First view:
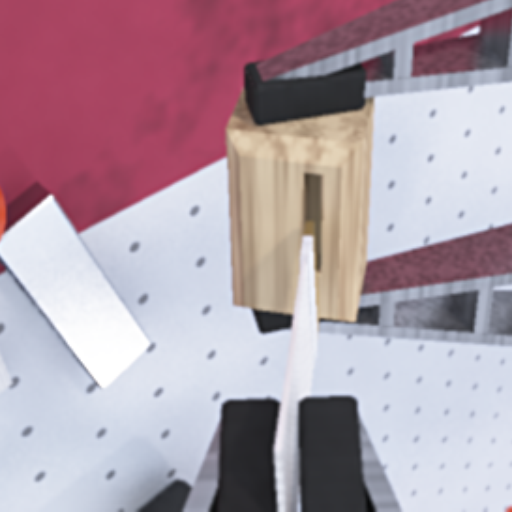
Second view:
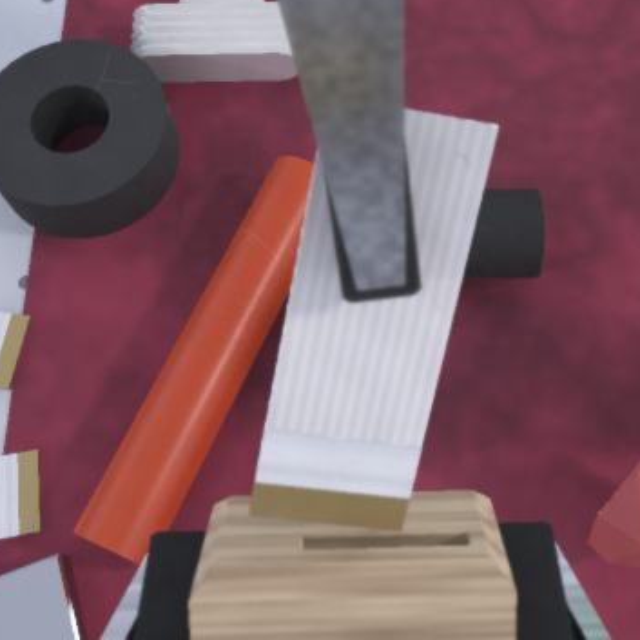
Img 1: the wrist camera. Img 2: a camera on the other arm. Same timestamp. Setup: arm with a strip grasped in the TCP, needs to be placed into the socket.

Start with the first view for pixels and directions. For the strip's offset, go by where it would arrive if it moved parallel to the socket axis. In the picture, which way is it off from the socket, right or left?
right
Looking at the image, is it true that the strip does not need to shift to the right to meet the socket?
Yes
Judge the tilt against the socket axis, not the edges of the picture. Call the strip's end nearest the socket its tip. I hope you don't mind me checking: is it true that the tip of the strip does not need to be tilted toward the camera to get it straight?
No
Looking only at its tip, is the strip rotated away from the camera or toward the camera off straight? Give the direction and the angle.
Away from the camera, 12°
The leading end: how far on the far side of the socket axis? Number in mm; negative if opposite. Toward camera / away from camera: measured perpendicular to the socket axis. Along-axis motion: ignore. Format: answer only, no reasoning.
5.8
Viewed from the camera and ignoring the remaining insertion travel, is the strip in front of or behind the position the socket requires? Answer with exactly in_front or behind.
behind
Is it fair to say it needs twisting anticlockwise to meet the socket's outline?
No
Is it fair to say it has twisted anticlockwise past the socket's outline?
Yes
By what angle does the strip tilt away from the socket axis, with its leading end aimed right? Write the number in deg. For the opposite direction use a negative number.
-4
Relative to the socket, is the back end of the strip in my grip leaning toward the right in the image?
Yes
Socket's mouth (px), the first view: x=311, y=225
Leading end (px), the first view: x=312, y=273
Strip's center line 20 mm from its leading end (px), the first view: x=301, y=364
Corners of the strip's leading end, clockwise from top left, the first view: x=305, y=221, x=313, y=221, x=319, y=323, x=311, y=323
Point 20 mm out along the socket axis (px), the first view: x=282, y=335
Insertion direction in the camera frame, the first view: [0.16, -0.50, 0.85]
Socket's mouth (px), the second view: x=385, y=539
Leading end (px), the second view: x=326, y=520
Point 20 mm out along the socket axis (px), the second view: x=384, y=356
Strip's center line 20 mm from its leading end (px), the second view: x=363, y=346
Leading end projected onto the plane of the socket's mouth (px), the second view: x=326, y=544
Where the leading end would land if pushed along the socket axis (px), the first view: x=315, y=259
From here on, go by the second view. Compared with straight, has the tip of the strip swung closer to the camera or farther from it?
farther
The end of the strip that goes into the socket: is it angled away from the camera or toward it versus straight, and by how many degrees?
Away from the camera, 6°
